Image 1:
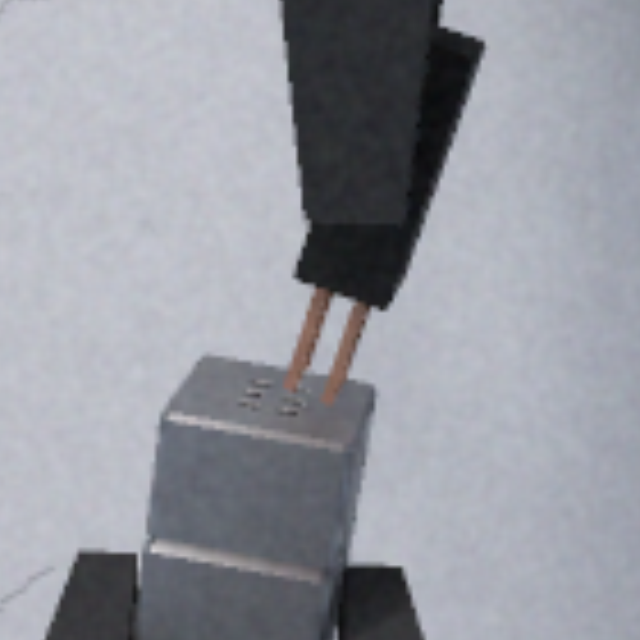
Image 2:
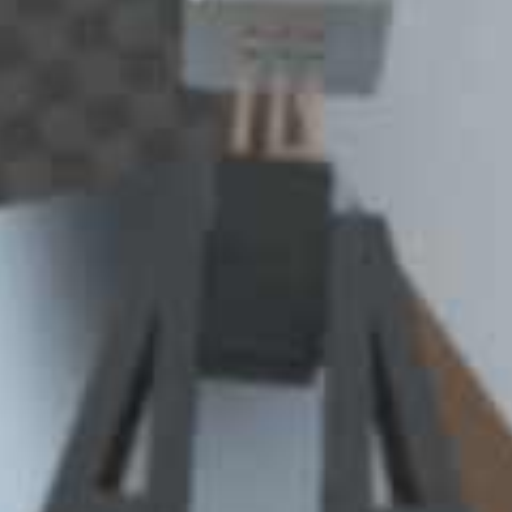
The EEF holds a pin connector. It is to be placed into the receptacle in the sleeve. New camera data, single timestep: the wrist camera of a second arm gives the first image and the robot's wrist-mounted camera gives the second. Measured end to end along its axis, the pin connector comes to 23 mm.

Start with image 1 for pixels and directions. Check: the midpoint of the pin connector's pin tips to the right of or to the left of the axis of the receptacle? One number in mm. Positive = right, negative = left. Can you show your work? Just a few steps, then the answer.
Tip at [314, 384], receptacle at [274, 396]
Gap along the axis ≈ 1.4 mm
Pushed straight in, it lands at [311, 404]
Its miss has a component of 38.0 px right
Scale that way ≈ 15.53 px/mm
Offset = 38.0 / 15.53 = 2.4 mm
=> 2.4
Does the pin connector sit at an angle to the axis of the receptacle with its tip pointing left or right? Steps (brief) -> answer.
Tip at [314, 384]
20 mm back along its center line: [416, 81]
If it were straight, that would be at [364, 66]
The difference has a component of 53.5 px right
At about 16.67 px/mm, that's 53.5 / 16.67 = 3.2 mm
Its tail end leans asin(3.2 / 20) = 9° that way, so its tip points left
=> left
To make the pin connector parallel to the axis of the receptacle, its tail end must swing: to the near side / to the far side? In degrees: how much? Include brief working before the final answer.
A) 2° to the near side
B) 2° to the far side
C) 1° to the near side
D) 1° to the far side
If it were straight, the pin connector would be seen about 74° from end-on
It's seen about 72° from end-on
Its tail end leans 74 - 72 = 2° to the near side, so its tip points to the far side
=> B
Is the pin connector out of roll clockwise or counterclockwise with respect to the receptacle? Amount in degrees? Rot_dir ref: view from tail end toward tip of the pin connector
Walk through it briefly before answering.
Across its tip, its midline runs from [290, 375] to [338, 392]
Matched to the receptacle, that would run from [290, 375] to [339, 392]
So it's rolled about 2° clockwise
=> clockwise, 2°
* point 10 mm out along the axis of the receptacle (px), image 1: [296, 244]
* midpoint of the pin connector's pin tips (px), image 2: [279, 82]
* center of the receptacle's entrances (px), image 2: [285, 48]
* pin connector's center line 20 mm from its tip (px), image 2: [261, 334]
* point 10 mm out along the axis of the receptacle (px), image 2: [282, 161]
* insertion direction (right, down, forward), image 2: [0.03, -0.88, 0.47]
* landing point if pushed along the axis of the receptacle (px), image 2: [279, 67]
